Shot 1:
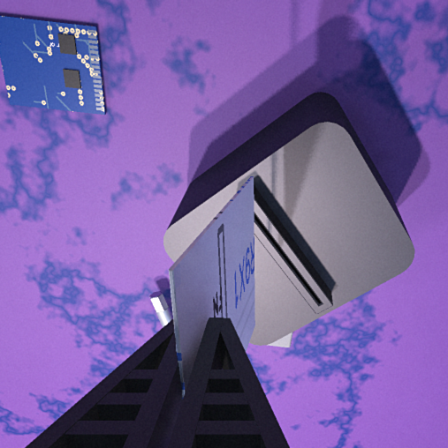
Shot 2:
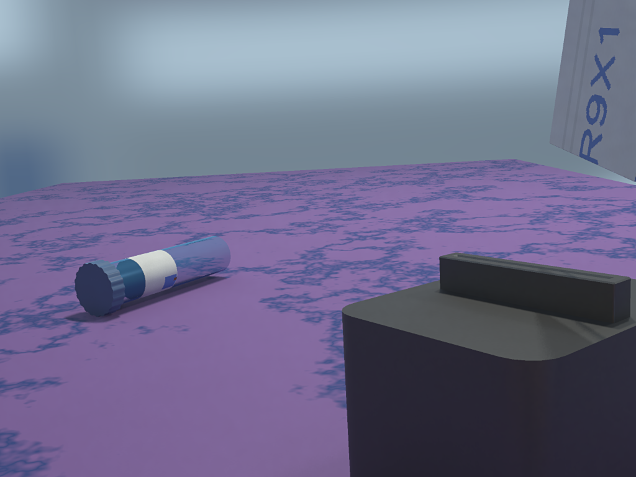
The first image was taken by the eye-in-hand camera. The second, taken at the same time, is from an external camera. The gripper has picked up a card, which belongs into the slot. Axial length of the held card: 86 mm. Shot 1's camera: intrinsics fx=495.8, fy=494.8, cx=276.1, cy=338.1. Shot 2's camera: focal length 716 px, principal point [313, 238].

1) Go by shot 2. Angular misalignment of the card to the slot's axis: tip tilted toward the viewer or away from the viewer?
away
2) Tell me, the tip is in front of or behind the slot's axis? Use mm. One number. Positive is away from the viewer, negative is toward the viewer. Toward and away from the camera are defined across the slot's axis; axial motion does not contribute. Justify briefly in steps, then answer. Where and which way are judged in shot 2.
Shot 2: tip at [587, 160], slot at [525, 265]
Shot 1: tip at [253, 256], slot at [286, 259]
Let g be the gap along the axis, d the offset away from shot 2's camera, and s the offset to the right in shot 2
s ≈ 17.0 mm
In shot 2 it looks 28.9 mm out along the axis: 0.98 g + 0.21 d - 0.01 s = 28.9
In shot 1 it looks -0.6 mm out along the axis: 0.46 g + 0.83 d - 0.32 s = -0.6
Solving: g = 32.2 mm, d = -12.0 mm
Answer: -12.0
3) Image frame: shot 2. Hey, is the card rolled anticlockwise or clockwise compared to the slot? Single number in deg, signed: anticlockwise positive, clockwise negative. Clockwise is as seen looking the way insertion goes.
-35
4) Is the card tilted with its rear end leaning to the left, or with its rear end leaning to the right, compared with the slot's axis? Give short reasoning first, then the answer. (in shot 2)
Tip at [587, 160]
30 mm back along its center line: [605, 47]
If it were straight, that would be at [588, 47]
The difference has a component of 16.6 px to the right
At about 4.08 px/mm, that's 16.6 / 4.08 = 4.1 mm
Its rear end leans asin(4.1 / 30) = 8° that way, so its tip points to the left
Answer: right
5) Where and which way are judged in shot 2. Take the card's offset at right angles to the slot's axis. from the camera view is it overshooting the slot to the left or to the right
to the right
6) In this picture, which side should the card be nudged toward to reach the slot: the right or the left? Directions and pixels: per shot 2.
It should be nudged toward the left.
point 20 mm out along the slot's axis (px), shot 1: [285, 283]
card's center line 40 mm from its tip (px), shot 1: [230, 303]
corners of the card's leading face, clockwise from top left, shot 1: [251, 180], [253, 180], [255, 321], [252, 321]
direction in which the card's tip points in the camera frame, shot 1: [0.12, -0.47, 0.87]
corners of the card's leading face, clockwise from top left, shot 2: [550, 144], [553, 144], [635, 180], [631, 180]
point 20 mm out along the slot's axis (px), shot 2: [525, 200]
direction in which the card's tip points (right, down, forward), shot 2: [-0.04, 0.95, 0.29]
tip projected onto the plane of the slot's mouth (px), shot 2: [586, 275]
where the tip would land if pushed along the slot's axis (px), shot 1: [258, 219]
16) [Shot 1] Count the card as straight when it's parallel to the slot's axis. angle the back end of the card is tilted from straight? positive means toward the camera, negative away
+8°
